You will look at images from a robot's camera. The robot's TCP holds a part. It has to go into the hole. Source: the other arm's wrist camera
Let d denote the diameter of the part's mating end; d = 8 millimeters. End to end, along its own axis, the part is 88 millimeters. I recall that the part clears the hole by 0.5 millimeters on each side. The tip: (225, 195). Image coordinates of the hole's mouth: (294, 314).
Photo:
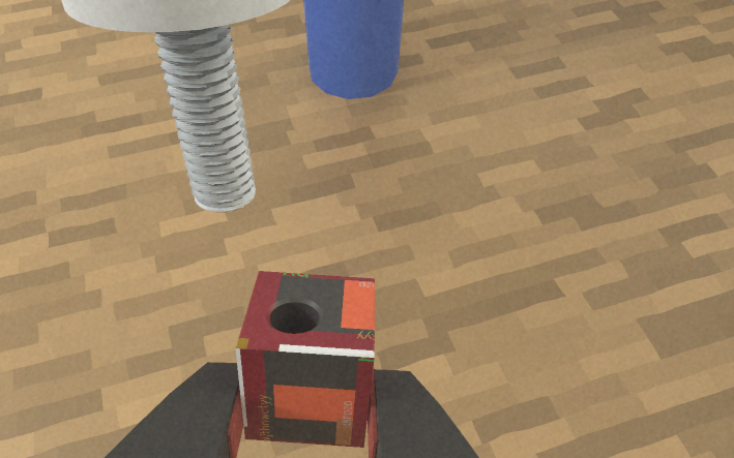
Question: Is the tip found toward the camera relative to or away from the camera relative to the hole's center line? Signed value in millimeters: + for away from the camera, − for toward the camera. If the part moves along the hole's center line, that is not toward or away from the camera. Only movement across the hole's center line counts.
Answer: -10.7
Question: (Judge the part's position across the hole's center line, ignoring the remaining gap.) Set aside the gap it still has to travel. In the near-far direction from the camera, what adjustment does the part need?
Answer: Move it farther from the camera.
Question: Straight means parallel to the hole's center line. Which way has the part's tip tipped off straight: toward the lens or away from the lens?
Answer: Away from the lens, by 6°.
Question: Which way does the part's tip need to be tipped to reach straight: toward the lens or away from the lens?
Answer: Toward the lens, by 6°.
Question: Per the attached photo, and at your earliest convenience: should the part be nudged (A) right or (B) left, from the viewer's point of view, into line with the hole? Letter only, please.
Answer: A
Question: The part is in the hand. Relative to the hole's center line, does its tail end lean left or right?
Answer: left
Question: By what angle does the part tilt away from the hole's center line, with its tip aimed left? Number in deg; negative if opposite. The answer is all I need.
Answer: -4
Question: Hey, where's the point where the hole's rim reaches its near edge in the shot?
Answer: (296, 331)
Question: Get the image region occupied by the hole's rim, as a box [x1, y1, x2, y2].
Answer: [269, 299, 319, 331]
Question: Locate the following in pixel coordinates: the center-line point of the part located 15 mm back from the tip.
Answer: (201, 78)
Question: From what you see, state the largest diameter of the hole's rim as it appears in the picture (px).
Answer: 50
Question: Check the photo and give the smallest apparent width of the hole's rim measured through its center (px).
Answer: 32
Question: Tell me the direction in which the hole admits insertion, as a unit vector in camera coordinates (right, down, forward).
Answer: [-0.05, 0.78, 0.63]
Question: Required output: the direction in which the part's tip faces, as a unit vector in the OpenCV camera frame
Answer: [0.02, 0.70, 0.72]
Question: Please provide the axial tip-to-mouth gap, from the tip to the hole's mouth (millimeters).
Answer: 29.1
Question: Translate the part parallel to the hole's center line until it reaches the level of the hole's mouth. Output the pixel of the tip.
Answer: (241, 359)
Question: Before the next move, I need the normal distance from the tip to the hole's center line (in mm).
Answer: 14.2
